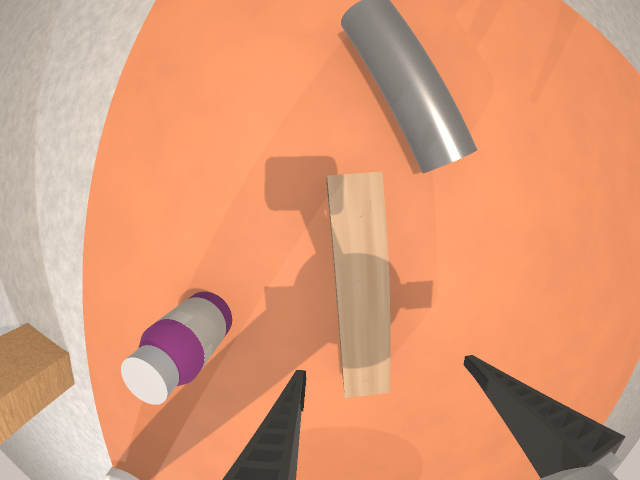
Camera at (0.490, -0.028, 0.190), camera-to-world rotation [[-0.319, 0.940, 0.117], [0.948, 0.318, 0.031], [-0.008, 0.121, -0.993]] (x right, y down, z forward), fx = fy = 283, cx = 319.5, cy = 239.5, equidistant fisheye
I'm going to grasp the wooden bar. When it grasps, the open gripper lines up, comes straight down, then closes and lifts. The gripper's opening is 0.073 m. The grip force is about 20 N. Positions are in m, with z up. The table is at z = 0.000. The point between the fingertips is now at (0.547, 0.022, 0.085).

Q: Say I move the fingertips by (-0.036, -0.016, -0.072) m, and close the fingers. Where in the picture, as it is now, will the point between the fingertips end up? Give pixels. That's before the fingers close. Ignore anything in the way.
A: (363, 254)

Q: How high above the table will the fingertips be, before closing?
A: 0.013 m

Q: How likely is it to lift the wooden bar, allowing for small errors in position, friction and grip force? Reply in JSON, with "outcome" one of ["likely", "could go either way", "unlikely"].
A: {"outcome": "likely"}
